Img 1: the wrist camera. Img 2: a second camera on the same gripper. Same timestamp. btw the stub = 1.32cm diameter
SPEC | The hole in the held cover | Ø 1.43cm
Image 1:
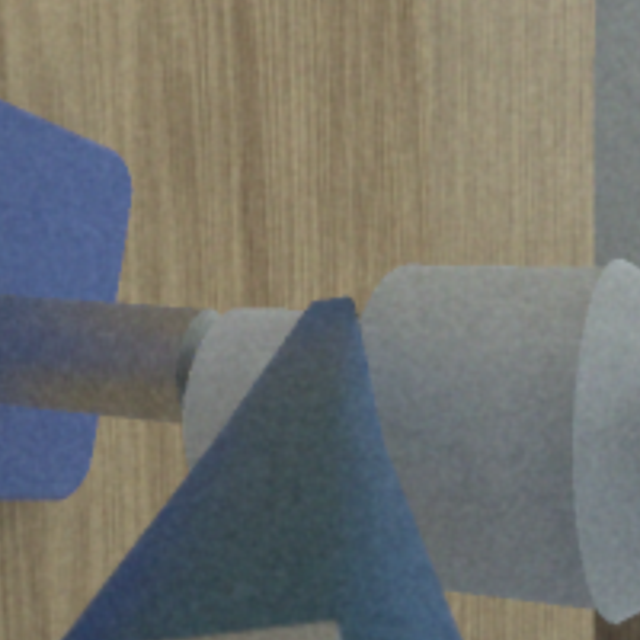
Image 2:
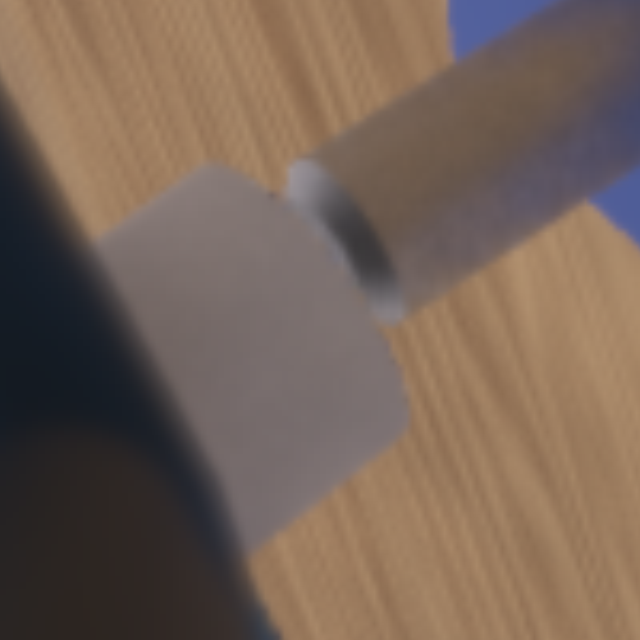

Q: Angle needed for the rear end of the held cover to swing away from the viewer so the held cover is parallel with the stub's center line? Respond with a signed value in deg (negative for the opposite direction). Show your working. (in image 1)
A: Leading end at [234, 408]
30 mm back along its center line: [494, 426]
If it were straight, that would be at [499, 435]
The difference has a component of 4.8 px toward the viewer
At about 2.71 px/mm, that's 4.8 / 2.71 = 1.8 mm
Its rear end leans asin(1.8 / 30) = 3° that way, so its leading end points away from the viewer
So: +3

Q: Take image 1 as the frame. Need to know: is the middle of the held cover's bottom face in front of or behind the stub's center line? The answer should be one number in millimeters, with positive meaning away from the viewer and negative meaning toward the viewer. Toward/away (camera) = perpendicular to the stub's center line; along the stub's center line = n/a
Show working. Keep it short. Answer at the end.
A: Image 1: leading end at [234, 408], stub at [220, 368]
Image 2: leading end at [300, 299], stub at [322, 257]
Let g be the gap along the axis, d the offset away from image 1's camera, and s the offset downward in image 1
s ≈ 4.2 mm
In image 1 it looks 2.0 mm out along the axis: 0.89 g + 0.46 d - 0.01 s = 2.0
In image 2 it looks 1.5 mm across the axis (down is positive): -0.81 d - 0.59 s = 1.5
Solving: g = 4.8 mm, d = -4.9 mm
So: -4.9
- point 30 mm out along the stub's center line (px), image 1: [470, 391]
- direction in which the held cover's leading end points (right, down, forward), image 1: [-0.90, 0.05, 0.42]
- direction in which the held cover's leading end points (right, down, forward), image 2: [0.79, -0.53, 0.31]
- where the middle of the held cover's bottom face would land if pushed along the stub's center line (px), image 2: [359, 261]
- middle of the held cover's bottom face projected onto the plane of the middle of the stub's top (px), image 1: [195, 404]
